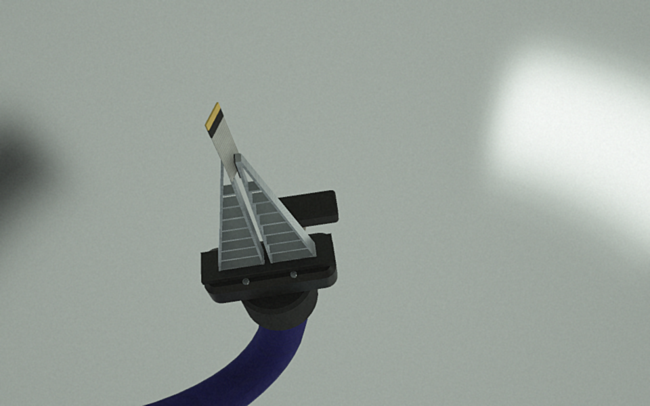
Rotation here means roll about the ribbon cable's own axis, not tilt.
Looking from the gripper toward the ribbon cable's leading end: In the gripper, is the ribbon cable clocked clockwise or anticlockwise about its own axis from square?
anticlockwise
